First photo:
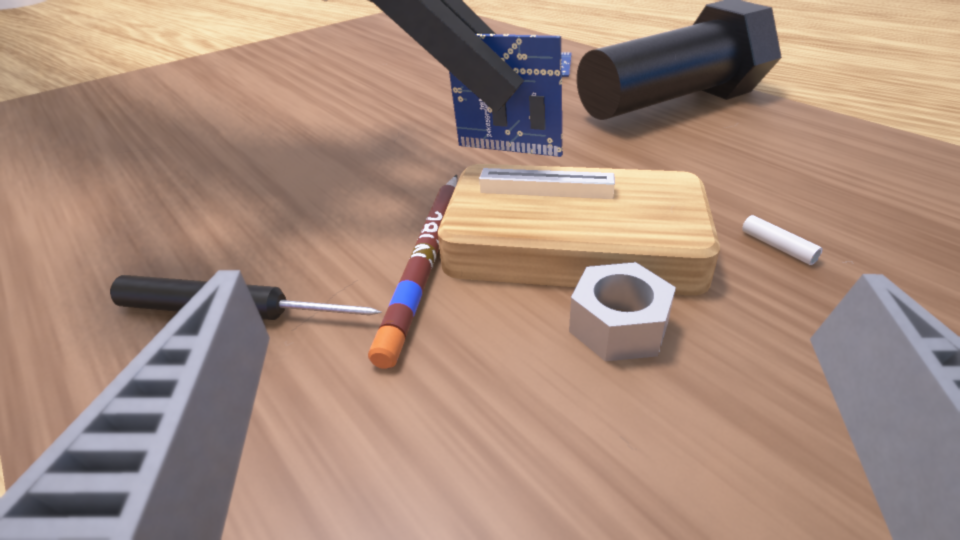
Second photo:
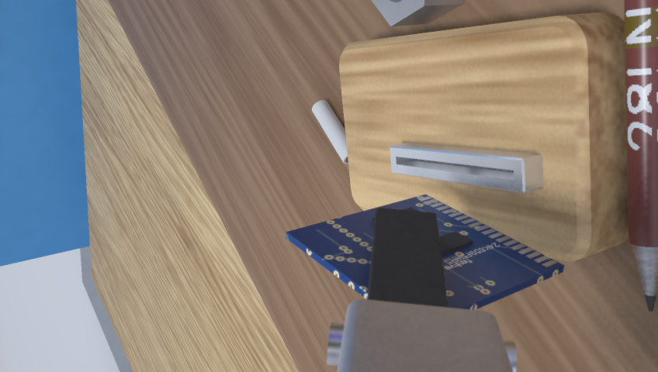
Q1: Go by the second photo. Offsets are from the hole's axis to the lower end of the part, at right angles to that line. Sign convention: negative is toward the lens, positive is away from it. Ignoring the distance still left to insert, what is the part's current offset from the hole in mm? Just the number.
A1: -10.3
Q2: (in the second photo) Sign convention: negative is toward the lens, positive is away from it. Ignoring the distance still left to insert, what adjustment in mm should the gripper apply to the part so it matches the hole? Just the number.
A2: 10.3
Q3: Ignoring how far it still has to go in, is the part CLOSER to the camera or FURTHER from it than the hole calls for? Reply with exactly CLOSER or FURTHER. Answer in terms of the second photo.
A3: CLOSER
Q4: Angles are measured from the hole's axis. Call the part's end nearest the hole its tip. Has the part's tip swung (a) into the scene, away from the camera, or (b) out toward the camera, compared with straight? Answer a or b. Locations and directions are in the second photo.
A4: a
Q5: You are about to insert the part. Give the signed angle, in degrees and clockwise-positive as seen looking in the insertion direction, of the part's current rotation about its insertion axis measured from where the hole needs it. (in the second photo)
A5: +15°
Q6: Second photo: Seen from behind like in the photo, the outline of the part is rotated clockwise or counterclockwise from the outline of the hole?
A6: clockwise
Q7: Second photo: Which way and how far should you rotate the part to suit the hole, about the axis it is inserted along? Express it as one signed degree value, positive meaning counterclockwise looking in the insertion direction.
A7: +15°
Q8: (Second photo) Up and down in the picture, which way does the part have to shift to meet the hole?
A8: Up
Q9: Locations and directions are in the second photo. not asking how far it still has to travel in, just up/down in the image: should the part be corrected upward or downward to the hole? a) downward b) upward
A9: b
